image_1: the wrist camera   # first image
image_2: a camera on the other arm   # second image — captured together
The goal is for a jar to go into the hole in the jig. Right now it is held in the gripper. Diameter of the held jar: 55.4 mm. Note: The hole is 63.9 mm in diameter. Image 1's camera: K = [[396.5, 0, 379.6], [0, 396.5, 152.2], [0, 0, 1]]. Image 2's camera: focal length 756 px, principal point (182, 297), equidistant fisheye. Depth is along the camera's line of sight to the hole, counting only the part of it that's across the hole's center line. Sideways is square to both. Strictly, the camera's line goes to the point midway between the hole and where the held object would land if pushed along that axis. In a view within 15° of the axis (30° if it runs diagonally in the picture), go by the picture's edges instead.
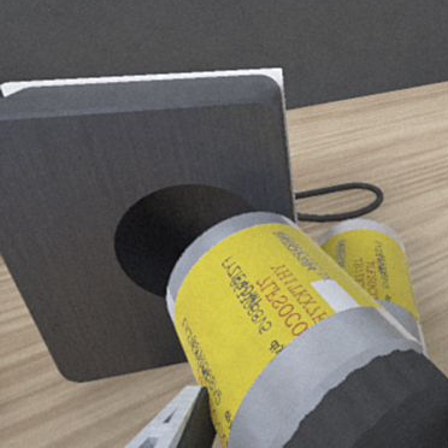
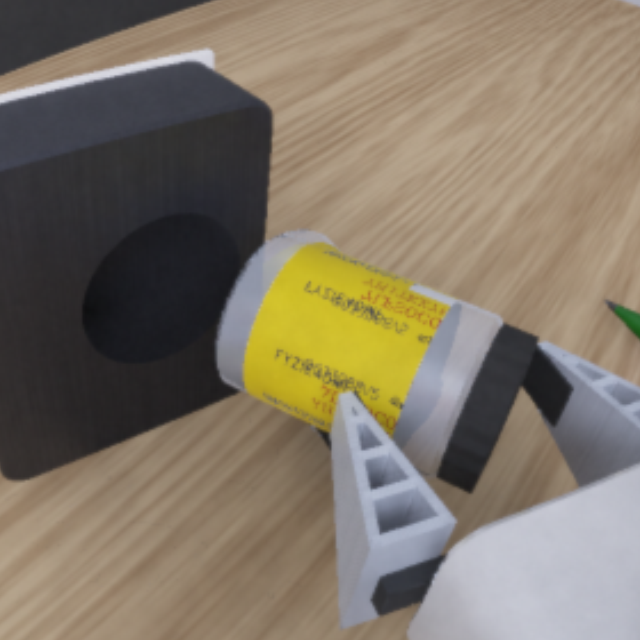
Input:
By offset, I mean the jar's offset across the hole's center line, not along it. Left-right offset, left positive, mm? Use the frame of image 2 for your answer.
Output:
-20.0 mm
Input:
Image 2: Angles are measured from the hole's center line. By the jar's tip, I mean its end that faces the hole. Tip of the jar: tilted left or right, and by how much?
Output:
Left by 20.8°
